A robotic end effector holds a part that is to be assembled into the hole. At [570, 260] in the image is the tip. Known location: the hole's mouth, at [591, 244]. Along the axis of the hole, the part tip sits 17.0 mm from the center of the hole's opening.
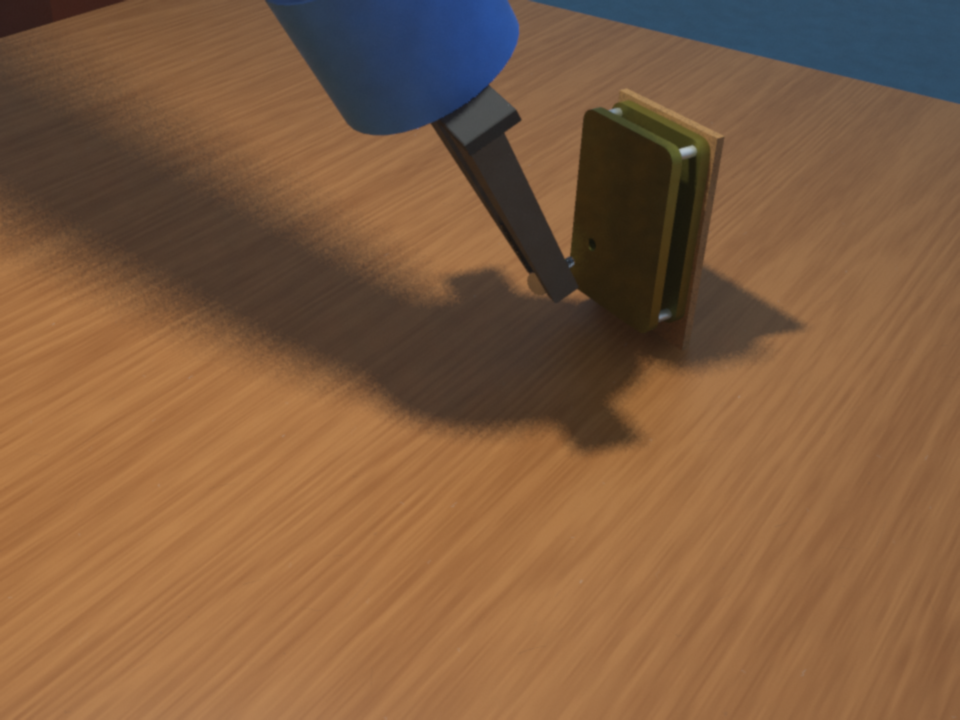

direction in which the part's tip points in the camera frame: [0.60, -0.43, 0.67]
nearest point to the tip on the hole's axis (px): [565, 252]
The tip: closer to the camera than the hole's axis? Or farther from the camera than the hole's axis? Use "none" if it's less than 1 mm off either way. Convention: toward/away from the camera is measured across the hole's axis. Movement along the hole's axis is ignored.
closer
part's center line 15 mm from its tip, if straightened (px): [546, 268]
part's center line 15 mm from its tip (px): [553, 272]
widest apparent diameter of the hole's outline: 11 px
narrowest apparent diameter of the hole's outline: 7 px
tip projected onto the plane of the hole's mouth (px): [597, 252]
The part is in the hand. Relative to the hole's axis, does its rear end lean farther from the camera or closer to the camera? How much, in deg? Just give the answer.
14.4° closer
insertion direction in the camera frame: [0.82, -0.29, 0.50]
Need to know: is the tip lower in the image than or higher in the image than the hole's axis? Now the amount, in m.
0.005 m lower
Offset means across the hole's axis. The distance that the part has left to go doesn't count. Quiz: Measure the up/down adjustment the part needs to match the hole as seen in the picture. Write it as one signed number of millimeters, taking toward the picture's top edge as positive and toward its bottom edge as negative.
+5 mm
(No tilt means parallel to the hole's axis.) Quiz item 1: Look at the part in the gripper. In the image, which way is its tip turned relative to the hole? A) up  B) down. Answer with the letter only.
A
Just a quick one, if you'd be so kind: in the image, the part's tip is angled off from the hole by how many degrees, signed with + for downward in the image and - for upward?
-10.7°
